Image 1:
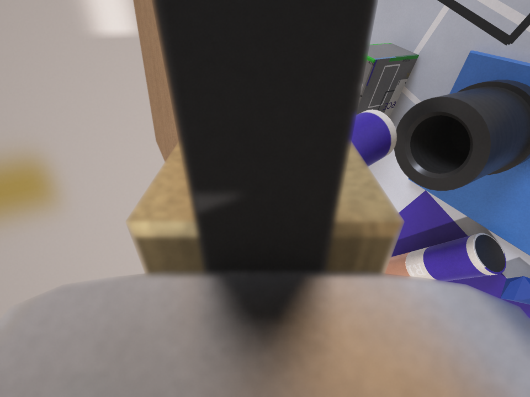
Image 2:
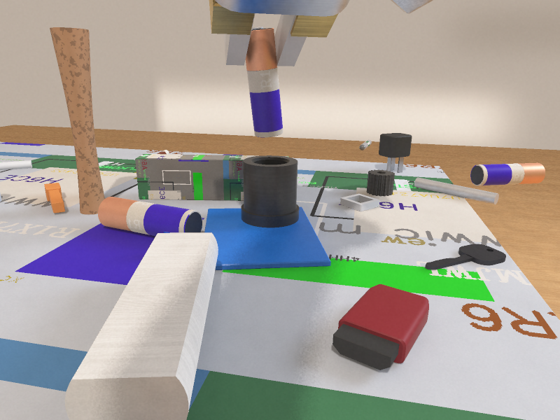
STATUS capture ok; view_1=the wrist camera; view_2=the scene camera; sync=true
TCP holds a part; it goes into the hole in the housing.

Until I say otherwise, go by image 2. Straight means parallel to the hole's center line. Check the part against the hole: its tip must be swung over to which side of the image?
Left

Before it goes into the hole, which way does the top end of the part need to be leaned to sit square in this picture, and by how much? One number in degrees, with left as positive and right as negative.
-6°

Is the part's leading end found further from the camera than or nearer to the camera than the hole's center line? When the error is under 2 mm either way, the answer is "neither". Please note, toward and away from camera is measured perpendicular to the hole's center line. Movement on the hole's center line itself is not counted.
further

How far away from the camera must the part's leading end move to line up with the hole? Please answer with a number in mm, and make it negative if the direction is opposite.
-18

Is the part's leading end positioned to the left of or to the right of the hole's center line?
left

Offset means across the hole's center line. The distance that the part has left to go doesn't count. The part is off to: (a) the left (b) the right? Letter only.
a

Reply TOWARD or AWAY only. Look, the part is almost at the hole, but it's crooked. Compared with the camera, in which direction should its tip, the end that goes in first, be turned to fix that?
TOWARD

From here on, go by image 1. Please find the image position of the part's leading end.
[374, 134]

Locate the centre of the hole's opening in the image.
[435, 146]

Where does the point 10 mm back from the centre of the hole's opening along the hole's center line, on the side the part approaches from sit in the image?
[419, 151]

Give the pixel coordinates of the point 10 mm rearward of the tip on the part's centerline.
[358, 142]

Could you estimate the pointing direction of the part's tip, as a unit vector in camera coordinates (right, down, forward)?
[0.81, -0.43, 0.40]

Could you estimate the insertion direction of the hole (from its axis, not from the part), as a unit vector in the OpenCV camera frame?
[0.86, -0.29, 0.42]

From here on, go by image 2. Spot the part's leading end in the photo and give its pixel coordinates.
[269, 133]

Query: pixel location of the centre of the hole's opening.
[270, 160]

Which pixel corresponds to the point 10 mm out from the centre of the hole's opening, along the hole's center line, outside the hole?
[270, 146]

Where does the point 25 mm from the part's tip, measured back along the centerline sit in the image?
[265, 98]

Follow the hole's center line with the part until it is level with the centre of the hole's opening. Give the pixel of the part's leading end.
[268, 155]

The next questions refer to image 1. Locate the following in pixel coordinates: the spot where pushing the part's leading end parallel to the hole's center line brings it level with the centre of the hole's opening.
[399, 127]

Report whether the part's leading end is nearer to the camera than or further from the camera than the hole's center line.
further

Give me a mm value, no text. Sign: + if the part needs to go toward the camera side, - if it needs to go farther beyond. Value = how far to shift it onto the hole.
13
